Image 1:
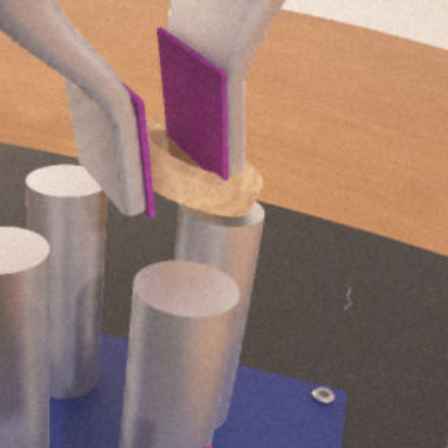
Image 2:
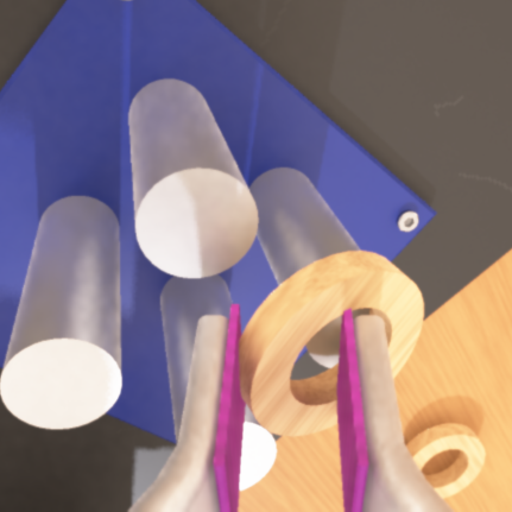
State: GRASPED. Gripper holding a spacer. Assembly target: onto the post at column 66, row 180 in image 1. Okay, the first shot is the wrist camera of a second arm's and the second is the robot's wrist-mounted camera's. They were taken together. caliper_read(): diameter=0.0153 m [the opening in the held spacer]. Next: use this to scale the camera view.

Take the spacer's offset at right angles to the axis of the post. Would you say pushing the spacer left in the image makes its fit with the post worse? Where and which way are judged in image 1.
No
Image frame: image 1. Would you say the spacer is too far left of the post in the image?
No
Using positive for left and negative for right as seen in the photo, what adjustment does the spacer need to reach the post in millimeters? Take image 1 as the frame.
+19.6 mm
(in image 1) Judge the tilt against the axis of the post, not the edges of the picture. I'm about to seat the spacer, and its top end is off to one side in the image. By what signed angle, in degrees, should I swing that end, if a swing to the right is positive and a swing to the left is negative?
-17.7°
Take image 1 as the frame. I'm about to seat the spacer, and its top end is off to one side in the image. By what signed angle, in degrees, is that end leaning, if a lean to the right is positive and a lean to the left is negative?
17.7°
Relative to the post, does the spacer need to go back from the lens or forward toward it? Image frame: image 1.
Back from the lens, 7.1 mm.
